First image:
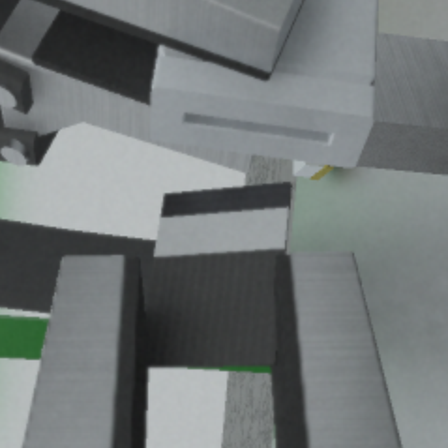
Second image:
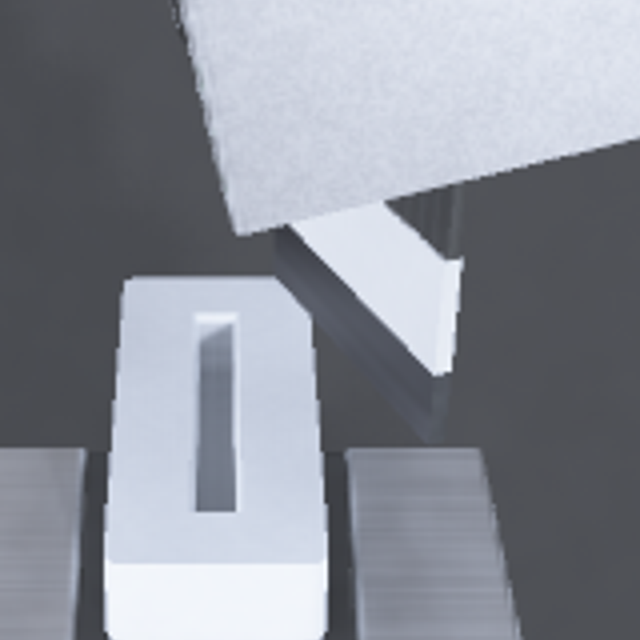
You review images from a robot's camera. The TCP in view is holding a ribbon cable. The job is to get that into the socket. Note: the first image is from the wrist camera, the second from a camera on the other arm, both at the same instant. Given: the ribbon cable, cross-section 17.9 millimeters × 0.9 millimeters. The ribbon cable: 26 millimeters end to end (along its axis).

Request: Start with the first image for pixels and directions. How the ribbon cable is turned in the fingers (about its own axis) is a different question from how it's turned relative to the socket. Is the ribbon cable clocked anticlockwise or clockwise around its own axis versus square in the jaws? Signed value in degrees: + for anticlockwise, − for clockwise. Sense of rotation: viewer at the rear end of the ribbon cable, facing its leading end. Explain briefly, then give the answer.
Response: Across its leading end, its midline runs from (165, 195) to (291, 183)
Square in the fingers, that would run from (160, 183) to (293, 195)
So it's rolled about 18° anticlockwise
=> +18
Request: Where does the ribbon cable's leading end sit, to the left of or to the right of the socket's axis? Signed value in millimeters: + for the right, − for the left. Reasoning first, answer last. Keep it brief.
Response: Leading end at (226, 189), socket at (257, 129)
Gap along the axis ≈ 5.1 mm
Pushed straight in, it lands at (230, 158)
Its miss has a component of 24.0 px to the left
Scale that way ≈ 7.5 px/mm
Offset = 24.0 / 7.5 = 3.2 mm
=> -3.2
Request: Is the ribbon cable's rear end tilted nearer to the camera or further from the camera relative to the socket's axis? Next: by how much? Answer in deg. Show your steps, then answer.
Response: Leading end at (226, 189)
20 mm back along its center line: (209, 323)
If it were straight, that would be at (210, 323)
The difference has a component of 0.1 px further from the camera
At about 3.35 px/mm, that's 0.1 / 3.35 = 0.0 mm
Its rear end leans asin(0.0 / 20) = 0° that way
=> 0°
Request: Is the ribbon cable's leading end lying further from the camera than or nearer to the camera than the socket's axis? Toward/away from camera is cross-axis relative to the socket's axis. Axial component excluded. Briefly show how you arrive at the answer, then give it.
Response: The first image: leading end at (226, 189), socket at (257, 129)
The second image: leading end at (353, 353), socket at (215, 406)
Let g be the gap along the axis, d the offset away from the first image's camera, and s the offset to the right in the first image
s ≈ -3.2 mm
In the first image it looks 8.3 mm out along the axis: 0.79 g + 0.61 d + 0.01 s = 8.3
In the second image it looks 7.1 mm across the axis (right is positive): 1.0 d - 0.05 s = 7.1
Solving: g = 5.2 mm, d = 6.9 mm
=> Further
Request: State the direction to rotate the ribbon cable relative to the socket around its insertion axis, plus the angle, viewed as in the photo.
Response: clockwise, 23°
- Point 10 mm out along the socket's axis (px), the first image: (250, 194)
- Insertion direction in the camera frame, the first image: [0.11, -0.90, 0.42]
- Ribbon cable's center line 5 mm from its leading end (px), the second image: (358, 267)
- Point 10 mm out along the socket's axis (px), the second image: (215, 242)
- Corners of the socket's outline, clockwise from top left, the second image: (198, 316), (233, 316), (235, 508), (196, 508)
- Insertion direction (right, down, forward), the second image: [0.00, 0.78, 0.63]
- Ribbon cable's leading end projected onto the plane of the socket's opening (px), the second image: (349, 434)
